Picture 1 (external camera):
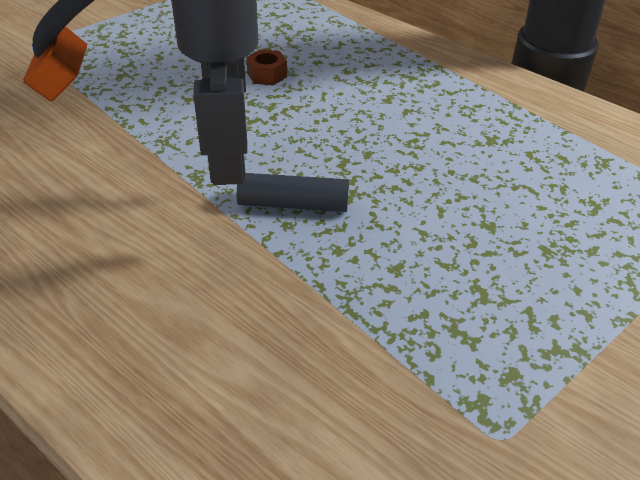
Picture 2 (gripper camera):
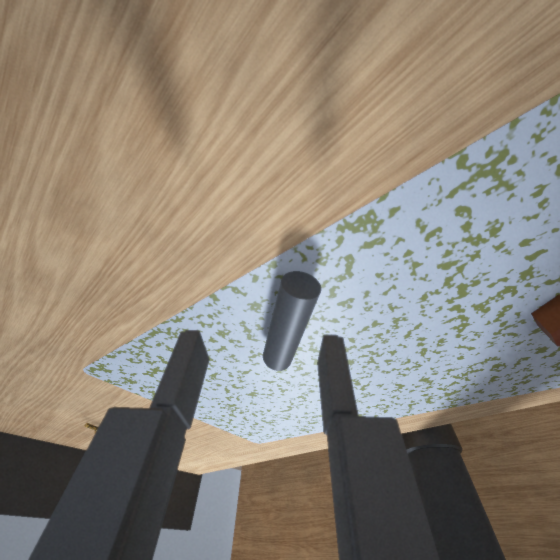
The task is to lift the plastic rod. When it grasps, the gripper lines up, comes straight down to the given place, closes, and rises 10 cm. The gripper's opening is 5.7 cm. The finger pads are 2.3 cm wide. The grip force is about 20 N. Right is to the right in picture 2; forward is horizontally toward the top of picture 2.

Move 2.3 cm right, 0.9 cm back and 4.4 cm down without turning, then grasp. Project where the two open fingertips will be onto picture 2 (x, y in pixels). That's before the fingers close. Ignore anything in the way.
(260, 296) and (347, 299)

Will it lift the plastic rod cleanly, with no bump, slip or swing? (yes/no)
no
